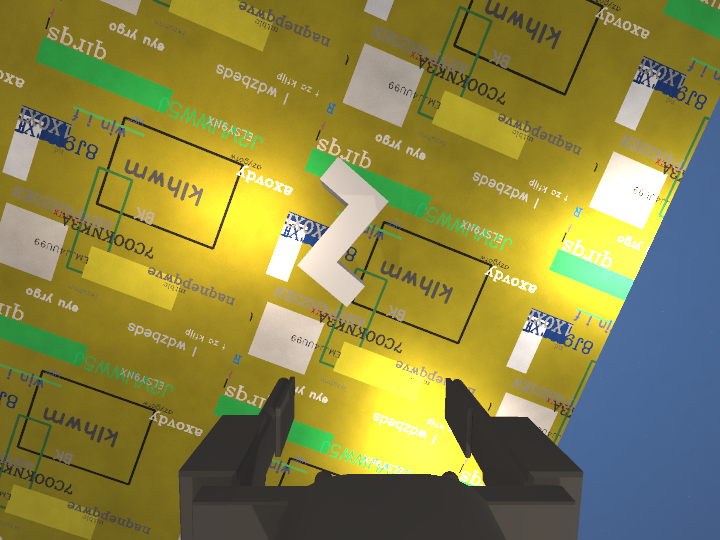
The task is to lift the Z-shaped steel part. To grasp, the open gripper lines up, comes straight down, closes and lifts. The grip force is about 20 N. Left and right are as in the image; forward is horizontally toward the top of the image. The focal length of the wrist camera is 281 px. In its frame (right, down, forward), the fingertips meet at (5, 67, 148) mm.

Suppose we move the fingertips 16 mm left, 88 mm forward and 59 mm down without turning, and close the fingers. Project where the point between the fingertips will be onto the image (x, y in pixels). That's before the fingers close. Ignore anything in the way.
(343, 233)

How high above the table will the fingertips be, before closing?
16 mm

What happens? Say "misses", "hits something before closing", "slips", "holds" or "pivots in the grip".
holds

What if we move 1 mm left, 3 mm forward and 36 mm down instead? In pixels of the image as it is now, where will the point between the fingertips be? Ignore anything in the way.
(366, 363)

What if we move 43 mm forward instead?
(370, 315)
